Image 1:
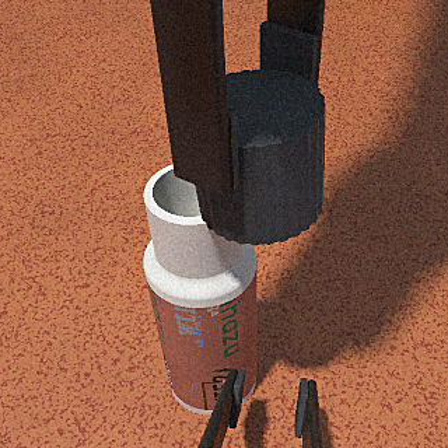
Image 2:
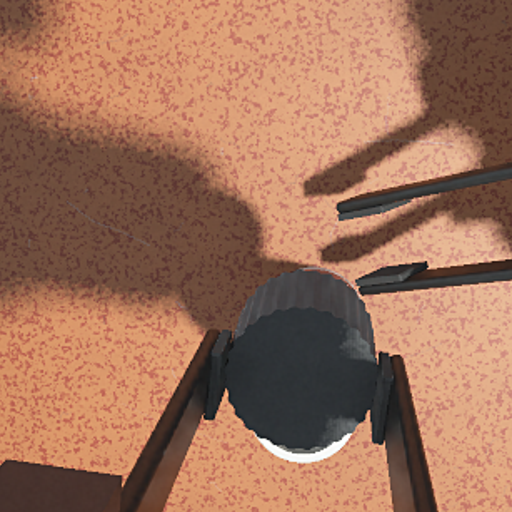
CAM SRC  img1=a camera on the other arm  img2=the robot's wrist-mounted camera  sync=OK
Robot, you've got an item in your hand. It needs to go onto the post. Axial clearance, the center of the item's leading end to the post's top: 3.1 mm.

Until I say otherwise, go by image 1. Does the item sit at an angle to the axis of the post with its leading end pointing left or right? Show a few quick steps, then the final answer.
Leading end at (261, 202)
20 mm back along its center line: (255, 128)
If it were straight, that would be at (262, 129)
The difference has a component of 6.8 px left
At about 4.65 px/mm, that's 6.8 / 4.65 = 1.5 mm
Its rear end leans asin(1.5 / 20) = 4° that way, so its leading end points right
Answer: Right

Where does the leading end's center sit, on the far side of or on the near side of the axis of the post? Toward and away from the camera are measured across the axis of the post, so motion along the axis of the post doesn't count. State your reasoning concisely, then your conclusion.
Image 1: leading end at (261, 202), post at (192, 189)
Image 2: leading end at (305, 334), post at (302, 413)
Let g be the gap along the axis, d the offset away from image 1's camera, and s the offset to the right in image 1
s ≈ 16.9 mm
In image 1 it looks -4.4 mm out along the axis: 0.78 g + 0.63 d - 0.04 s = -4.4
In image 2 it looks -1.4 mm across the axis (right is positive): -0.83 d - 0.55 s = -1.4
Solving: g = 2.9 mm, d = -9.5 mm
Answer: Near side

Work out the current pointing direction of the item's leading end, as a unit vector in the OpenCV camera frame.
[0.06, 0.62, 0.79]

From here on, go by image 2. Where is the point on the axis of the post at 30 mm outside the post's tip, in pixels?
(296, 467)

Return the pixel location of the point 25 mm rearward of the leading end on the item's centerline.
(300, 379)

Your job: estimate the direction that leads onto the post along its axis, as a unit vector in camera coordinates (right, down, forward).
[0.05, -0.21, 0.98]

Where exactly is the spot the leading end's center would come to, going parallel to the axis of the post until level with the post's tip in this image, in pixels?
(305, 331)

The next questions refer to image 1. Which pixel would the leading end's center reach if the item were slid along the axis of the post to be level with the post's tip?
(261, 212)
